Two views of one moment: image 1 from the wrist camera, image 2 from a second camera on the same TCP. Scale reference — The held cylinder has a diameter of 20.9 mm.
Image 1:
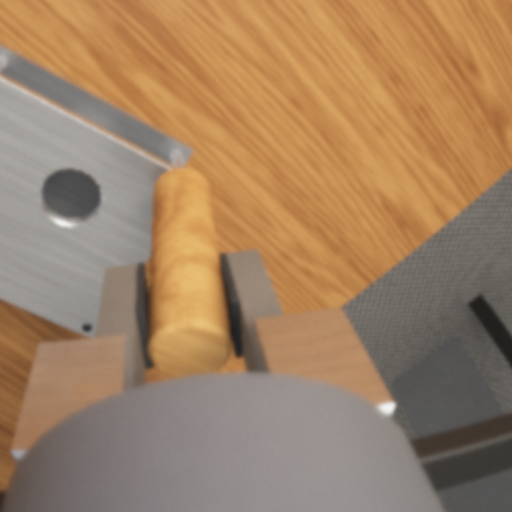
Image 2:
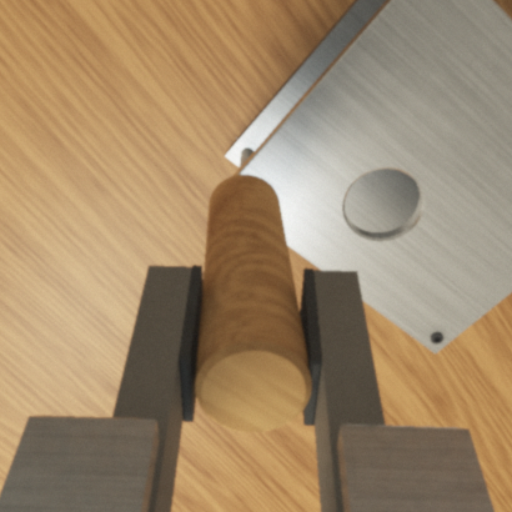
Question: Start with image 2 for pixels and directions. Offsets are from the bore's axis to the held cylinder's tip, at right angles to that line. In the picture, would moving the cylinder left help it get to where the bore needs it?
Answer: No
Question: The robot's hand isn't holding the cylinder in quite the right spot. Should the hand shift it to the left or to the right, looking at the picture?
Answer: It should shift it to the right.
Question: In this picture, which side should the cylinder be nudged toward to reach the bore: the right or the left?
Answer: It should be nudged toward the right.
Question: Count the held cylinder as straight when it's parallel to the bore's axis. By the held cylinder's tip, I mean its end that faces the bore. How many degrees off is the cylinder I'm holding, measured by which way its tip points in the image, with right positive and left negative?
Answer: -3°
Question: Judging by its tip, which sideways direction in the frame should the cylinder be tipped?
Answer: Right
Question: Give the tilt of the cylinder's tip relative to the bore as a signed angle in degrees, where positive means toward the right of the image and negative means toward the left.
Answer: -3°
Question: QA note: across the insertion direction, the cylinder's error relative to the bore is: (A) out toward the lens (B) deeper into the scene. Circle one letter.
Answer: A
